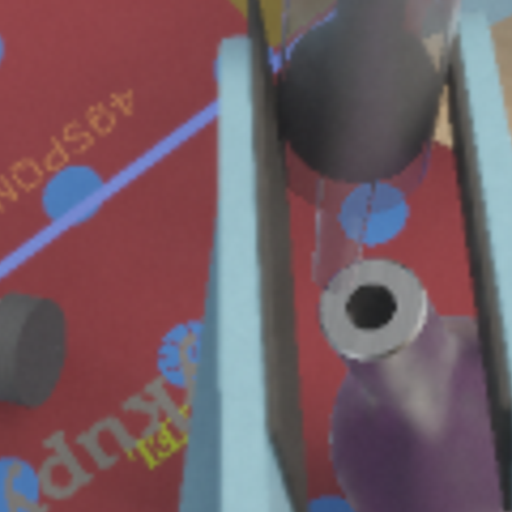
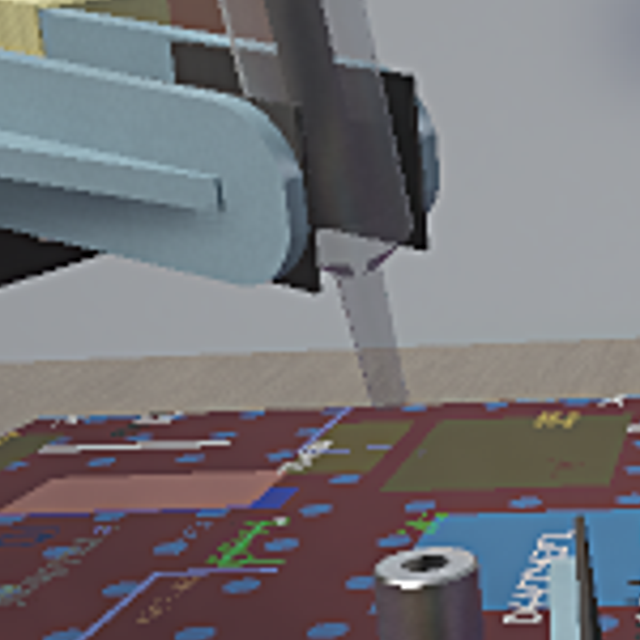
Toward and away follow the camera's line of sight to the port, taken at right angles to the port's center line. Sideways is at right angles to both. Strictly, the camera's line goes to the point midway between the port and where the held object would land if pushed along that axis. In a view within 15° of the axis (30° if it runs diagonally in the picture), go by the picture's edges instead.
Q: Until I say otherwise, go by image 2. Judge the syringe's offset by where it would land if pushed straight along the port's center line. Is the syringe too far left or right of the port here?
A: left
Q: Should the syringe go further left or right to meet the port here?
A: right
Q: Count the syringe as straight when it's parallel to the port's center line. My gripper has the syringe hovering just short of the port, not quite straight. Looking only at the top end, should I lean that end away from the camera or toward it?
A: Away from the camera.
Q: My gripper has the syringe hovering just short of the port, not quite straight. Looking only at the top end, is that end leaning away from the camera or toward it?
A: Toward the camera.
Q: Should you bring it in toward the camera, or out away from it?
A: In toward the camera
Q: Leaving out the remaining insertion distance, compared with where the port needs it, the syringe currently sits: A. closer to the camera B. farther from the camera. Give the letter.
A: B
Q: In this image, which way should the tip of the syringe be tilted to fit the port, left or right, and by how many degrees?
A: Left, 7 degrees
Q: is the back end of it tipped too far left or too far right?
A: left
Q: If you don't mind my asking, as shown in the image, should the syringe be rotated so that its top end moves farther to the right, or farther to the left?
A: Its top end should move 7° farther to the right.
